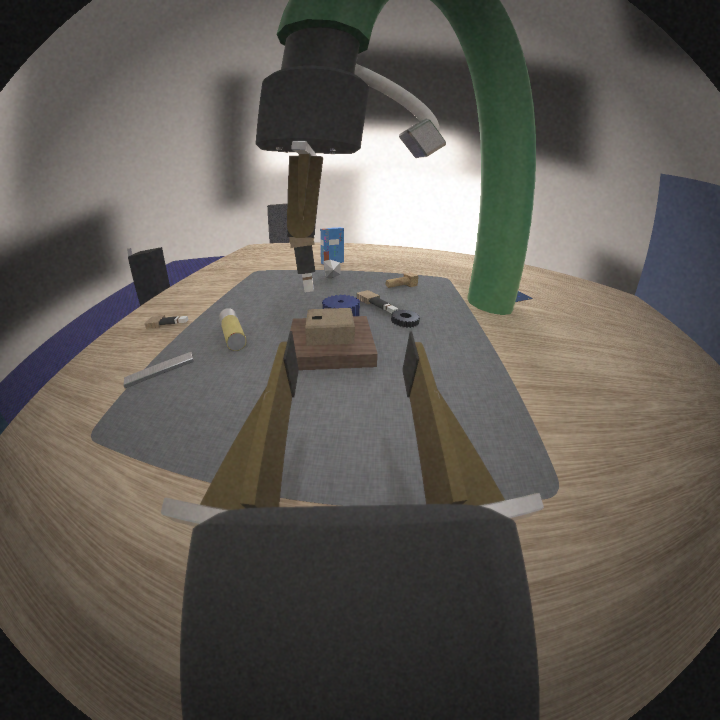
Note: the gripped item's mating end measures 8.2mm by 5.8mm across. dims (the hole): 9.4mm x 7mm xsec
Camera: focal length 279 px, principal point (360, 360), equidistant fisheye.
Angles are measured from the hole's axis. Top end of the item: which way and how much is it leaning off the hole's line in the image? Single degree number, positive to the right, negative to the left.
-5.4°
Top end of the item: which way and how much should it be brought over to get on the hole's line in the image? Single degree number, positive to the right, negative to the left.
5.4°
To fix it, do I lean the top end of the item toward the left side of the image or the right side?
Right side
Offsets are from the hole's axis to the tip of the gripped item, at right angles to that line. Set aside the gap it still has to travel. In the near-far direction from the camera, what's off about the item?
It's too far from the camera.
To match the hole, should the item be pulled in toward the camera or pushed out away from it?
Pulled in
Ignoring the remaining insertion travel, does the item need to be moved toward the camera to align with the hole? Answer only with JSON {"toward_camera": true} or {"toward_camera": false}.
{"toward_camera": true}
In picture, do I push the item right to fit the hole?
Yes
